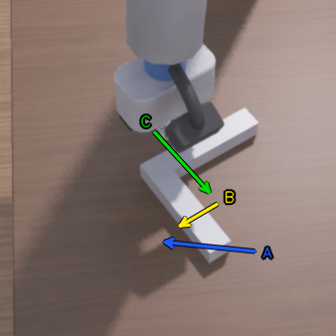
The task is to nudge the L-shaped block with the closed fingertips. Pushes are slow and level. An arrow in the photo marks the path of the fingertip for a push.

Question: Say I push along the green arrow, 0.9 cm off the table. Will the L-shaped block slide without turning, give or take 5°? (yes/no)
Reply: yes
